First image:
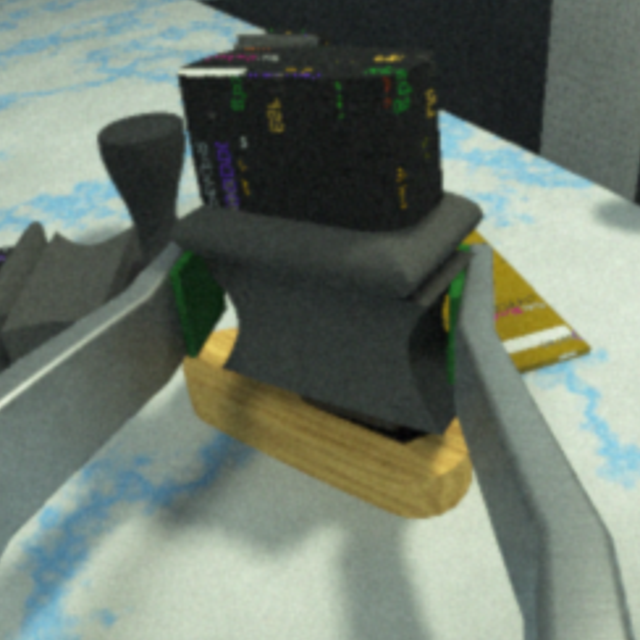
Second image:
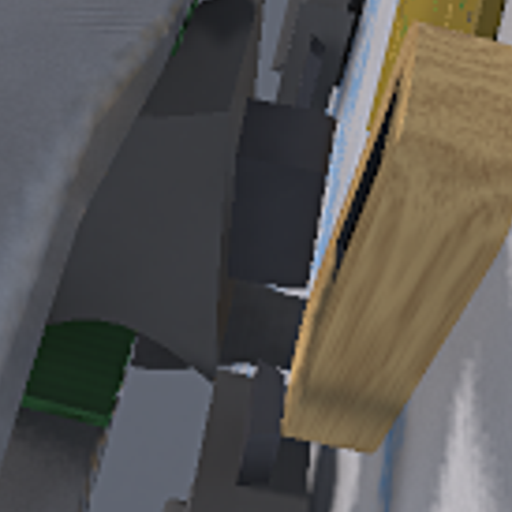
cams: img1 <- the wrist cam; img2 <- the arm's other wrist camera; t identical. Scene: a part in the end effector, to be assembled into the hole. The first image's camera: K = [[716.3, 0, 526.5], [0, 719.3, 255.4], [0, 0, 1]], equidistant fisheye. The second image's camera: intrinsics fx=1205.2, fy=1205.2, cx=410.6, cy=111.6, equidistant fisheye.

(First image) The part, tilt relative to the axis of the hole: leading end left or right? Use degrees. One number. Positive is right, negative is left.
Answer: +4
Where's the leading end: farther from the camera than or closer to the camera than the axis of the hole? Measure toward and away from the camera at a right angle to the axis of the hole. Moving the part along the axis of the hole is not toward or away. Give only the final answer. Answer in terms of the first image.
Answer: Closer
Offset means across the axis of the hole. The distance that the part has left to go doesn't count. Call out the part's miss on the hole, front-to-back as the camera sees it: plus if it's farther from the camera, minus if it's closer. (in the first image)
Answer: -4 mm
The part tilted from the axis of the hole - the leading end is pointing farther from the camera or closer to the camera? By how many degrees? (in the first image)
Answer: Closer, 3°
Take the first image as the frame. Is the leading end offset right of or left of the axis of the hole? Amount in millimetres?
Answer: Left, 2 mm
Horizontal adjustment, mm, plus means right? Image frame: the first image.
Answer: 2 mm
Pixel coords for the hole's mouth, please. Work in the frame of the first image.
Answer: (363, 411)
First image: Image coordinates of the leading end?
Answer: (353, 409)
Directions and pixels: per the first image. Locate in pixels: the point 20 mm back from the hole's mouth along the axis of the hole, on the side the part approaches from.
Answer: (358, 343)
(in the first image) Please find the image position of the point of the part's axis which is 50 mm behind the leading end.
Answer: (317, 207)
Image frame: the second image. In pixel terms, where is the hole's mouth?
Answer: (360, 196)
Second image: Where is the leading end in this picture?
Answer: (320, 217)
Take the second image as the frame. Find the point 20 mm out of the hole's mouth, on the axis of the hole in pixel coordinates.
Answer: (202, 157)
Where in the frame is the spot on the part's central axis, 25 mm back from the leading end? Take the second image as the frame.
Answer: (118, 179)
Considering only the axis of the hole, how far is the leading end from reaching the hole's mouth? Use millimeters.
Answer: 4 mm
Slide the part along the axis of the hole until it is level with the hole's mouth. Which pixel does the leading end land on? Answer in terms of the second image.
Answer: (355, 226)
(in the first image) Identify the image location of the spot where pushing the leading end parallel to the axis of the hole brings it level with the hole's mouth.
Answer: (354, 423)
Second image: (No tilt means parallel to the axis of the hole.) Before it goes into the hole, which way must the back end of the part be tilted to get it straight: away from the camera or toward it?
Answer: The back end must be tilted 4° toward the camera.
